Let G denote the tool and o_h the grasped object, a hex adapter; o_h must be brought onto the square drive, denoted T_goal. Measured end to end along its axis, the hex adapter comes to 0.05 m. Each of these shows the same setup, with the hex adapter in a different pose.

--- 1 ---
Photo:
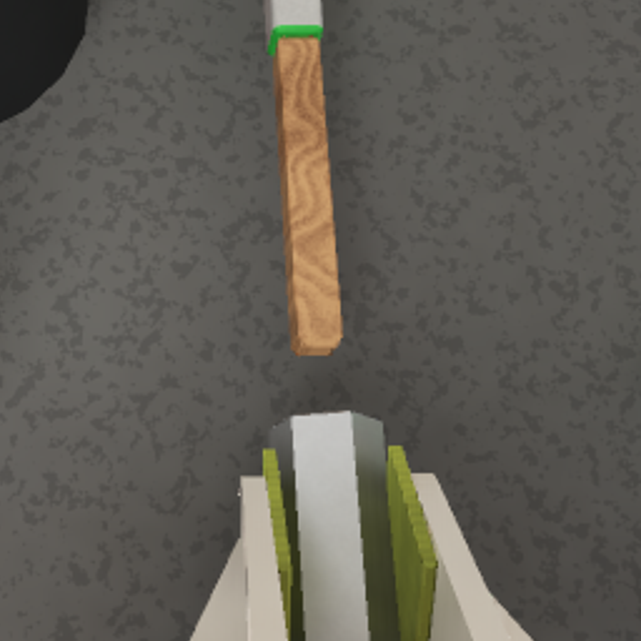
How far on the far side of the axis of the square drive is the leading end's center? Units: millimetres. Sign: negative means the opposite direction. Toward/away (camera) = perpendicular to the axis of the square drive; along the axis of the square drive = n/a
+1.5
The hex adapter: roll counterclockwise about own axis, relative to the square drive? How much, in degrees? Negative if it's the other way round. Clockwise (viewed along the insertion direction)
-15.1
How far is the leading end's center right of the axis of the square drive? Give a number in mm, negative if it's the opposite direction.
+0.3
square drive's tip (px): (316, 351)

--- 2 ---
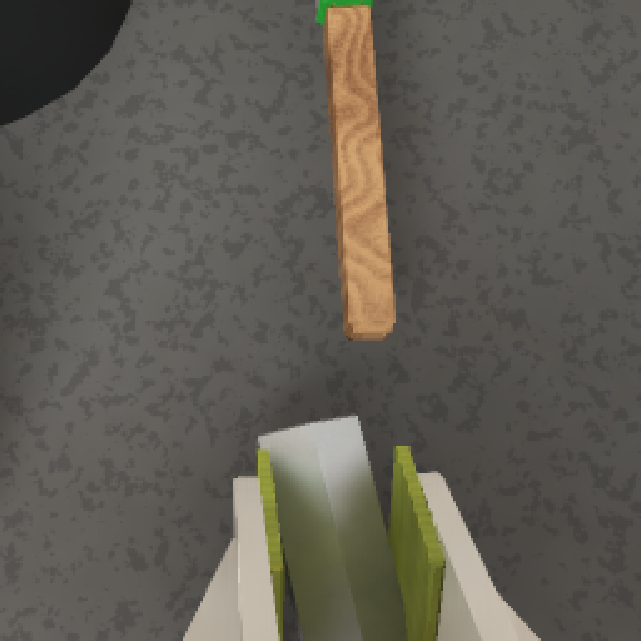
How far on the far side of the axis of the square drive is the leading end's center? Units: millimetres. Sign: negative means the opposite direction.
+0.1
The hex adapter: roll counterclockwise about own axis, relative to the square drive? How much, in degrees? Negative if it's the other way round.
0.0
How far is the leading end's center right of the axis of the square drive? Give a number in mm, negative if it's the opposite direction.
-9.6
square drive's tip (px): (369, 335)

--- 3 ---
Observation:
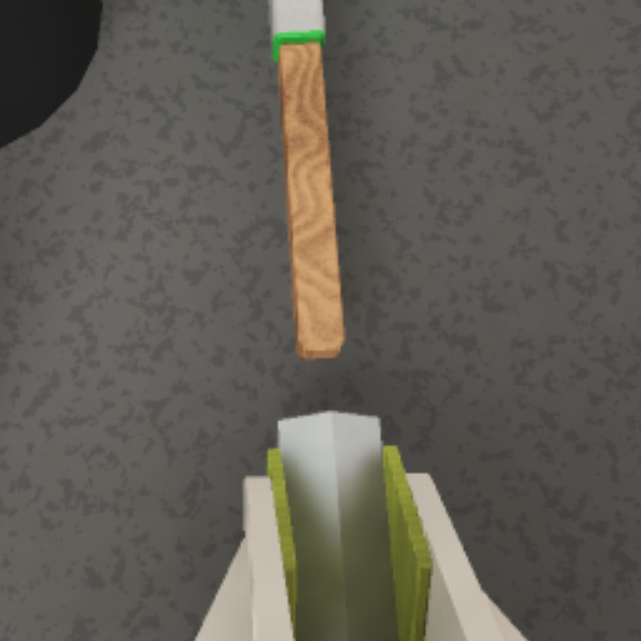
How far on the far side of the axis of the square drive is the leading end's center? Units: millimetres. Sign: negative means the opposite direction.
0.0
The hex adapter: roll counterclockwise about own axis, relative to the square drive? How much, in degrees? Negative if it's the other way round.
0.0
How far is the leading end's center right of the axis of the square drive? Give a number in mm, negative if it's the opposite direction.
0.0
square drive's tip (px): (320, 354)

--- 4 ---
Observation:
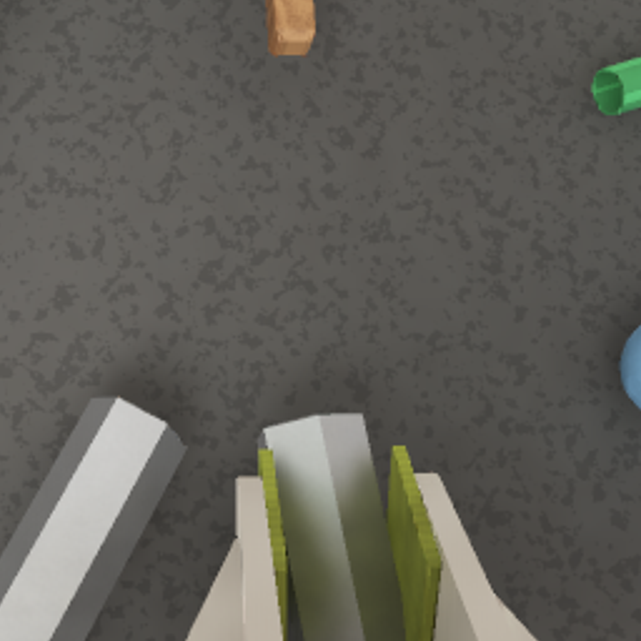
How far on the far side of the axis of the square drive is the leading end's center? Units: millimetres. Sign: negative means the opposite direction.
-0.9
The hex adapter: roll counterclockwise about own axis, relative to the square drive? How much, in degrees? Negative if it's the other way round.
+2.9
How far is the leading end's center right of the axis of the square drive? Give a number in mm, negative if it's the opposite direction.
-1.5
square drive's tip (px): (292, 48)
